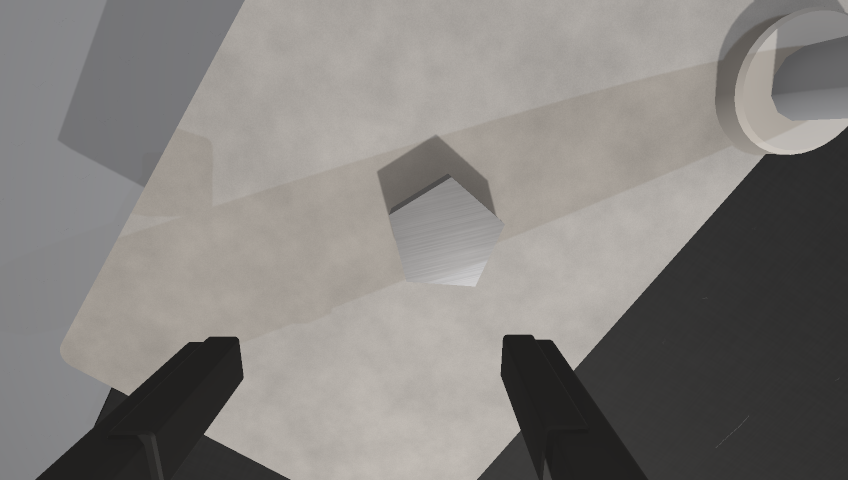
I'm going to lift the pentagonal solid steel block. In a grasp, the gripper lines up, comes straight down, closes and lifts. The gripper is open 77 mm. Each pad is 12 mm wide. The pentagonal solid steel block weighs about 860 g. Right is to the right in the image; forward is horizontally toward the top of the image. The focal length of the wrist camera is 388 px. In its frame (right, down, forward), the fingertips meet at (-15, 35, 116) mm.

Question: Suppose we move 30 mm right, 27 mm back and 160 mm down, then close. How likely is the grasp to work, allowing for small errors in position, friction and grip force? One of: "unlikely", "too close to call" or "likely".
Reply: too close to call

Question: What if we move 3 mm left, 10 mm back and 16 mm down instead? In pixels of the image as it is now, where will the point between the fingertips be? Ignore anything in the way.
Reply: (370, 357)

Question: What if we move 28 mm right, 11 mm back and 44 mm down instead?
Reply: (451, 322)

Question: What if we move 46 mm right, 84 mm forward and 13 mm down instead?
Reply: (533, 62)

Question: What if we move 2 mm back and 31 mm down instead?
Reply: (381, 318)

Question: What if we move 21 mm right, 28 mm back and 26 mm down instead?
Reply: (436, 384)

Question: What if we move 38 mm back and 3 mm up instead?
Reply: (375, 470)

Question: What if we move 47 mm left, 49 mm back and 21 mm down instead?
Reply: (259, 444)

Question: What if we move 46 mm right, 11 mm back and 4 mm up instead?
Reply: (529, 395)
